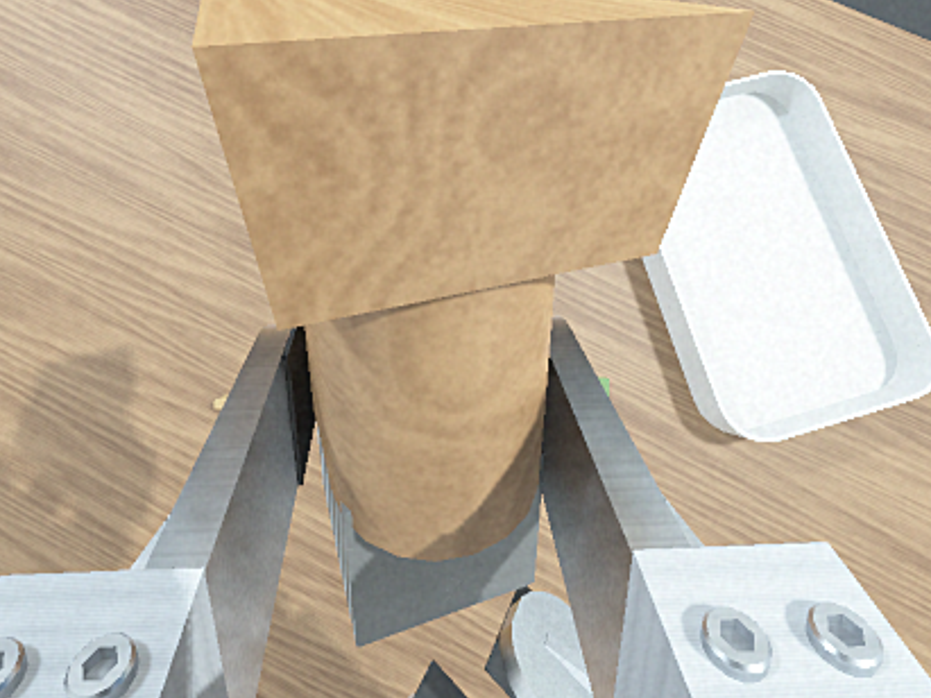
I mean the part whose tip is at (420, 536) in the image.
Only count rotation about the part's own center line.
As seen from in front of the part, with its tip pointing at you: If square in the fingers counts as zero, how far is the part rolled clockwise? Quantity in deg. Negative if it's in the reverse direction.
17

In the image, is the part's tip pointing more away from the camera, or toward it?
away
